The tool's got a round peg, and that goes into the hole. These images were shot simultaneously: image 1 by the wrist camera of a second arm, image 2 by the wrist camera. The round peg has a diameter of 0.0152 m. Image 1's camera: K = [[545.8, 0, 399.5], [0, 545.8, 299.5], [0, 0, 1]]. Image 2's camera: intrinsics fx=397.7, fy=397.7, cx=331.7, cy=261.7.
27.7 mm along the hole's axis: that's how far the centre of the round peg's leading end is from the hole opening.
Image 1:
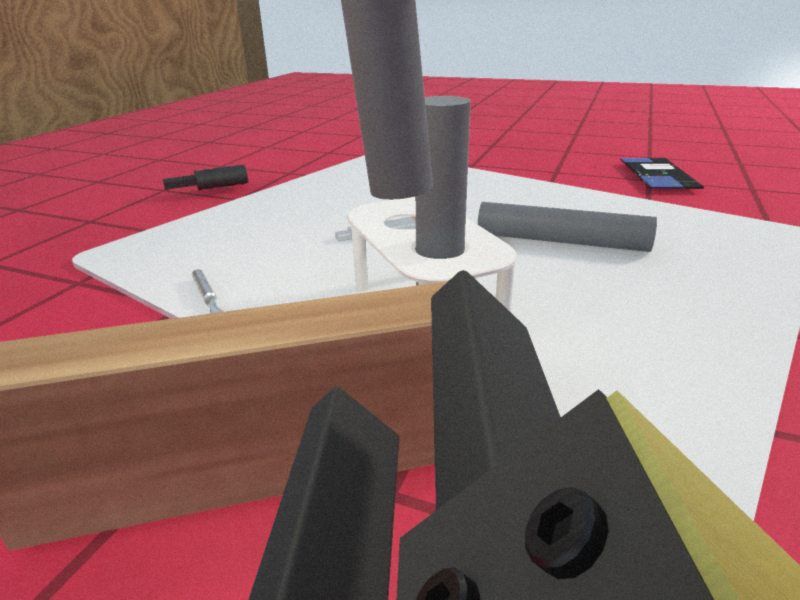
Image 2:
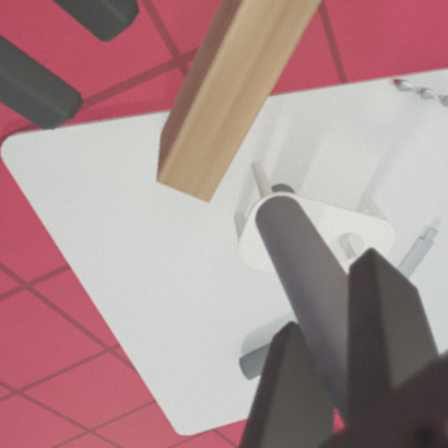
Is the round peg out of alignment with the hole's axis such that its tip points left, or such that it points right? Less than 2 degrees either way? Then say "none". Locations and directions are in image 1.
right
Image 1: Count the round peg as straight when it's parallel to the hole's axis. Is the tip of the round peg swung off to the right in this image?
Yes.
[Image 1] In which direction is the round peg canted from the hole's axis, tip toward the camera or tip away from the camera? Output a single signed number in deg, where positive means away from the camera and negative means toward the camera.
0.2
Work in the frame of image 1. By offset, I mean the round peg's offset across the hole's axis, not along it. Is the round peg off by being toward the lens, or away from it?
Toward the lens, 50.8 mm.
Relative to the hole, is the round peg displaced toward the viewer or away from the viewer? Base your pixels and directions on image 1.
Toward the viewer
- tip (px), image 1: (401, 188)
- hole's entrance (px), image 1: (405, 219)
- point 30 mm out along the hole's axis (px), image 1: (404, 131)
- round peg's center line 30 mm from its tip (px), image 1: (384, 53)
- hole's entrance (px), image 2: (347, 248)
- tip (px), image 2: (279, 217)
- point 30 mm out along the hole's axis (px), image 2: (372, 294)
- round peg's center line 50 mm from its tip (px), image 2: (339, 326)
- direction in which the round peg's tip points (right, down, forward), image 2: [-0.35, -0.54, 0.76]
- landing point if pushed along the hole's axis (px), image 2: (264, 176)
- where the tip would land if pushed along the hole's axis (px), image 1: (403, 289)
